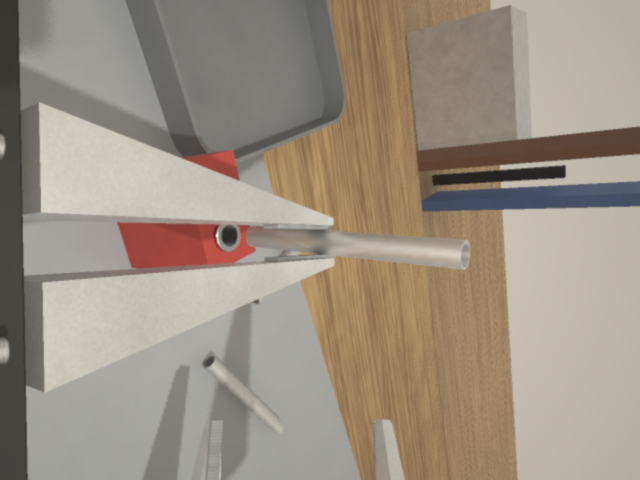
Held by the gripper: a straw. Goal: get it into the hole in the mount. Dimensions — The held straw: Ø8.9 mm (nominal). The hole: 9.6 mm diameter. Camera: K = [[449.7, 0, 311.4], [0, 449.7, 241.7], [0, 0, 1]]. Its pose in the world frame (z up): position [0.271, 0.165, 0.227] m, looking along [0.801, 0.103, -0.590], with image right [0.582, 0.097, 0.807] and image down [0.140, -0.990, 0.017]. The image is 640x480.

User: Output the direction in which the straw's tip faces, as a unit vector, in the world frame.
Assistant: [-0.01, 0.05, -1.00]
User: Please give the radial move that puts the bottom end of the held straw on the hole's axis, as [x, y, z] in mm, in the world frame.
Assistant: [0.1, 0.0, 0.0]
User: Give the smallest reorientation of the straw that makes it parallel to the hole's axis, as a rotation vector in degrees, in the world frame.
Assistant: [-3, -1, 0]
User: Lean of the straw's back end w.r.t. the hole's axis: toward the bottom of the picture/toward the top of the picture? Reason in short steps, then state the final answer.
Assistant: Tip at [253, 236]
50 mm back along its center line: [358, 245]
If it were straight, that would be at [358, 237]
The difference has a component of 7.9 px toward the bottom of the picture
At about 2.87 px/mm, that's 7.9 / 2.87 = 2.8 mm
Its back end leans asin(2.8 / 50) = 3° that way, so its tip points toward the top of the picture
Answer: Down
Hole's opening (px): [229, 235]
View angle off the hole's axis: 43°
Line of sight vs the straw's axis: 47°
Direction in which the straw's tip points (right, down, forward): [-0.81, -0.07, 0.59]
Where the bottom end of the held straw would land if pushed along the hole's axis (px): [229, 235]
